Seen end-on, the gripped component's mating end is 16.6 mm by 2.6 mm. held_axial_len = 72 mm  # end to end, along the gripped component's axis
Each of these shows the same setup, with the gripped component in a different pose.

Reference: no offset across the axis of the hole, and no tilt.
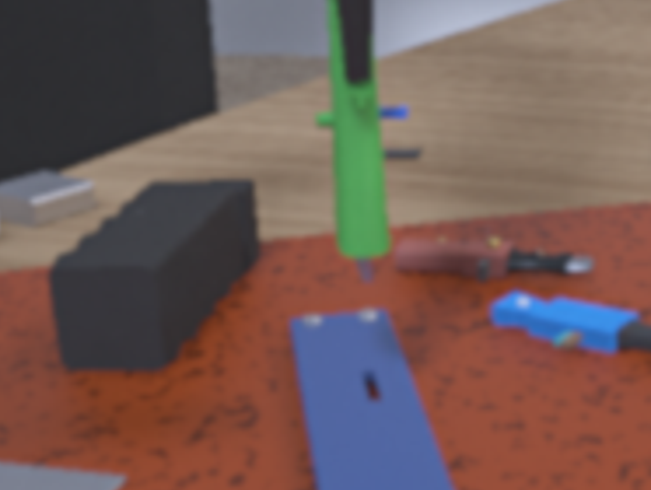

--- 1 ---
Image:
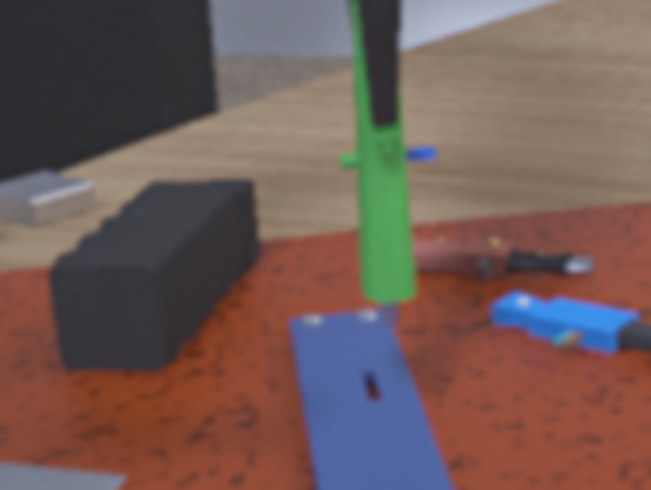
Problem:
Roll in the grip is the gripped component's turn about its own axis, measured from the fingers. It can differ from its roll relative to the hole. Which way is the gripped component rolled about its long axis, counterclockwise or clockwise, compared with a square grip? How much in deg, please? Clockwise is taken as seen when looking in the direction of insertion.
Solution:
0°
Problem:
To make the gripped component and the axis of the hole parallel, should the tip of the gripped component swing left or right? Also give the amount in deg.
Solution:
0°
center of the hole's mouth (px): (371, 385)
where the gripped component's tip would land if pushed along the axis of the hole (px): (394, 400)

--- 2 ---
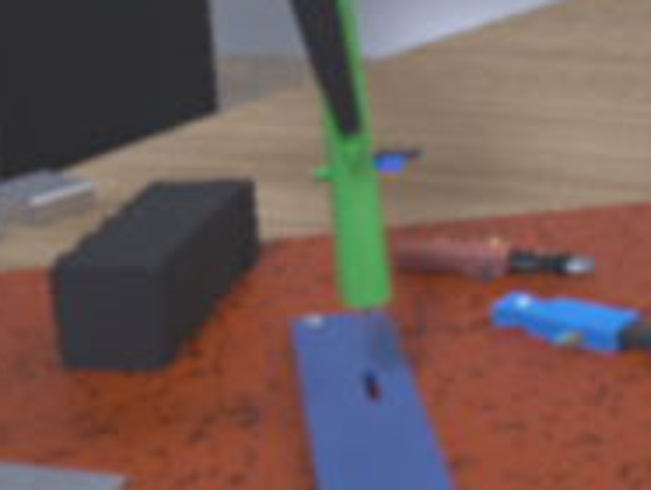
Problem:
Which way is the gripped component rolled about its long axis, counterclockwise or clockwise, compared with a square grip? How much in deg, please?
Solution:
0°
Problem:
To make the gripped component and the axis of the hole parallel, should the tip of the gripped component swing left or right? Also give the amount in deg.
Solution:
3° left
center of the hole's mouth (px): (371, 385)
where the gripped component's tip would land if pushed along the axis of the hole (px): (370, 382)

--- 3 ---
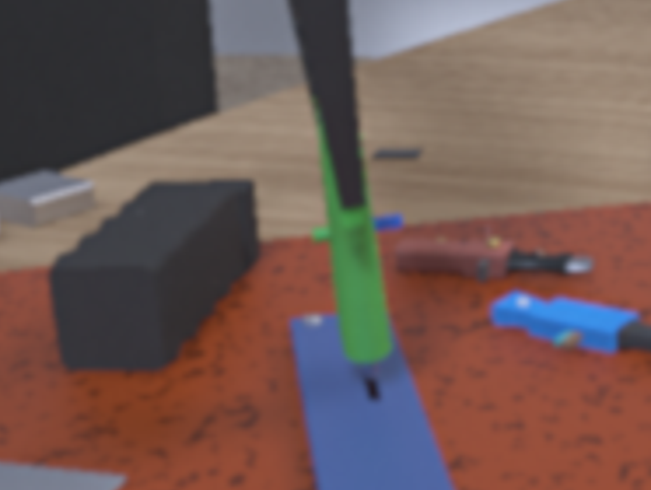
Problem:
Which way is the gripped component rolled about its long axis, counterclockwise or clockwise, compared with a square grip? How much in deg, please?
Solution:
1° clockwise
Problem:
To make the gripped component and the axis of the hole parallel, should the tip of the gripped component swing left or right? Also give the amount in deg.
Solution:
3° left
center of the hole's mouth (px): (371, 385)
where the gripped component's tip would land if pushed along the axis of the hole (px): (368, 377)

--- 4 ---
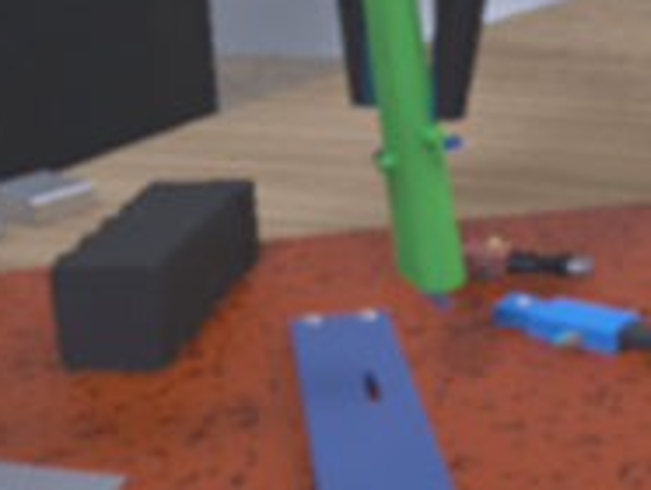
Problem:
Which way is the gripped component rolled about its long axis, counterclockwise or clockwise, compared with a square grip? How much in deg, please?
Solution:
25° clockwise
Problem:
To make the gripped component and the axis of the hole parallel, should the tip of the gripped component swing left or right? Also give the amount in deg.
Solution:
5° left
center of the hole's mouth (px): (371, 385)
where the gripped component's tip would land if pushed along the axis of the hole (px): (437, 377)

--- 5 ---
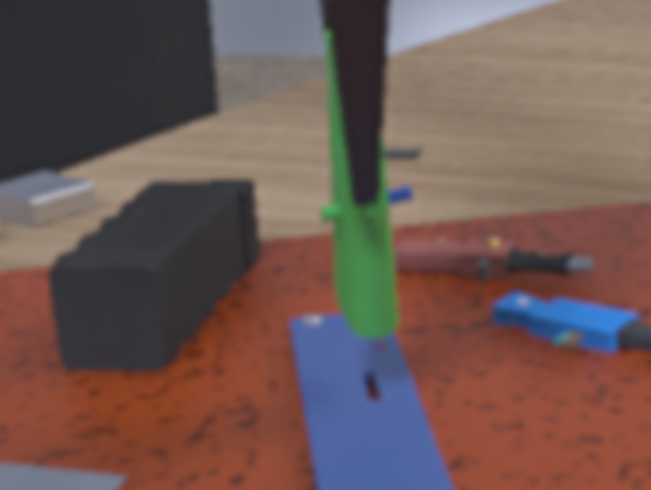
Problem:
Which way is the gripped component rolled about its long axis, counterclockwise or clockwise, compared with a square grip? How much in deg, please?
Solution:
11° counterclockwise
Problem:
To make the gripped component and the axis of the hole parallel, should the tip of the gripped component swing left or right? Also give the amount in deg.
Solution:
0°
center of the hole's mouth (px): (371, 385)
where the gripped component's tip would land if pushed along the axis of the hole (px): (371, 385)

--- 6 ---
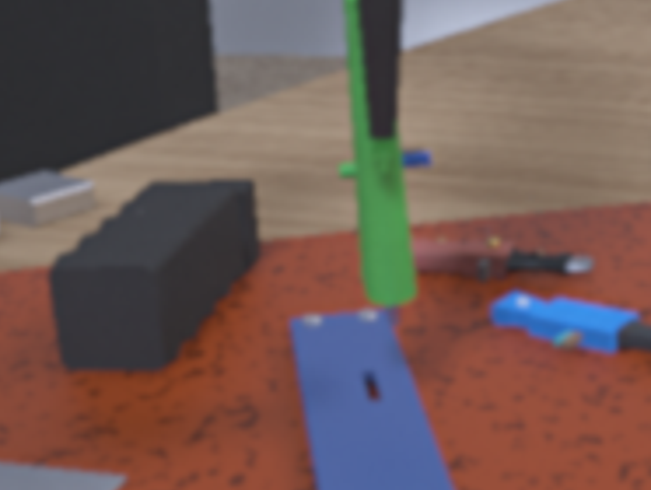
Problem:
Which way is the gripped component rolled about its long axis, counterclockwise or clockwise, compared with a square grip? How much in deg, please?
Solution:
0°
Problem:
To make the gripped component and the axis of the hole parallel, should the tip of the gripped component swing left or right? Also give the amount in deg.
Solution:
2° left
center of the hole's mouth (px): (371, 385)
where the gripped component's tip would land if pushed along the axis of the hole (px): (394, 382)

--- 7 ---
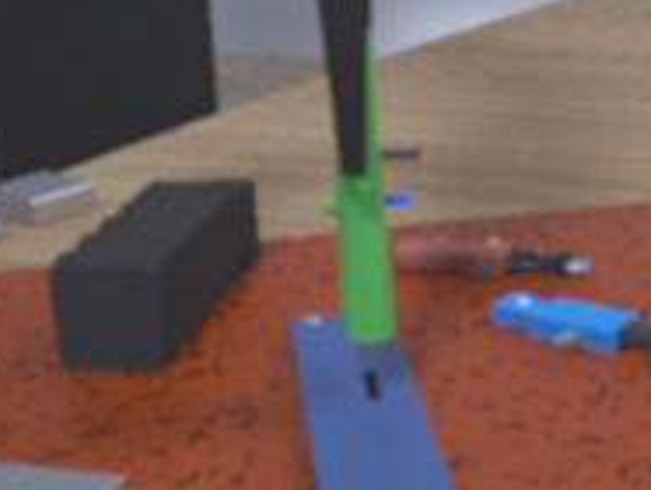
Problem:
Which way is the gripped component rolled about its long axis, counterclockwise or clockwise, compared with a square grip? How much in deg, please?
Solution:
9° counterclockwise
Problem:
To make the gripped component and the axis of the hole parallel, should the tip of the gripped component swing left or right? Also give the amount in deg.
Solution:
0°
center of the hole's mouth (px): (371, 385)
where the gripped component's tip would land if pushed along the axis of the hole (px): (371, 385)
